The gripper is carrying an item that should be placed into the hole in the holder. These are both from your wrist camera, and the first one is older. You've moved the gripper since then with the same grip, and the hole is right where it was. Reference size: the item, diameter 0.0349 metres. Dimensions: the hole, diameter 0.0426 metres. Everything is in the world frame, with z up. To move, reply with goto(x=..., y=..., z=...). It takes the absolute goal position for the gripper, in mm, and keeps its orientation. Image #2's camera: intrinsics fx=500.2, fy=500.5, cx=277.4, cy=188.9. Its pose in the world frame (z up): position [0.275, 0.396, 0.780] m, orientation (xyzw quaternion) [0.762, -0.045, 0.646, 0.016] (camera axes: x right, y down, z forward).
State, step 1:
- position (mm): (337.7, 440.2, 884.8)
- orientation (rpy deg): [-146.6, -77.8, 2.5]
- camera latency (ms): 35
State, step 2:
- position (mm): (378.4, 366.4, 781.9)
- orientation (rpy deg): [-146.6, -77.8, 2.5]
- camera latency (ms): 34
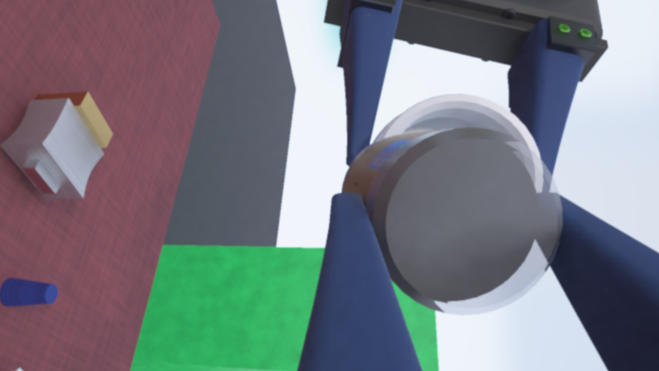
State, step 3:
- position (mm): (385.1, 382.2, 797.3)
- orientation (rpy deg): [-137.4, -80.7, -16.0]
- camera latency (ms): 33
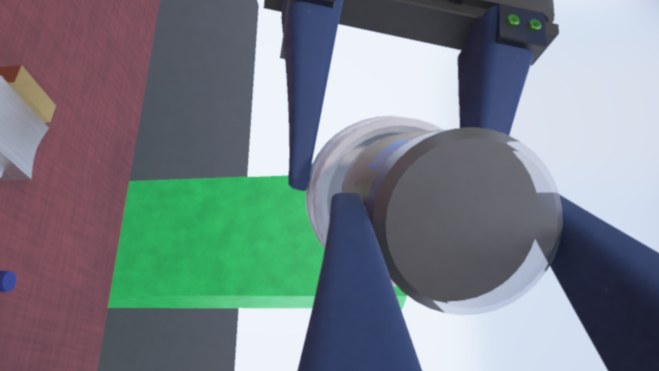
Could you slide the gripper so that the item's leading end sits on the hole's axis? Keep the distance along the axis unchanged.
goto(x=385.2, y=379.4, z=798.2)
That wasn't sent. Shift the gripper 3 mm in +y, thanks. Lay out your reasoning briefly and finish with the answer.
Now at (385.1, 382.2, 797.3)
Move by (0.0, 3.0, 0.0)
x: 385.1 + 0.0 = 385.1
y: 382.2 + 3.0 = 385.2
z: 797.3 + 0.0 = 797.3
Answer: goto(x=385.1, y=385.2, z=797.3)
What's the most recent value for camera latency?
33 ms
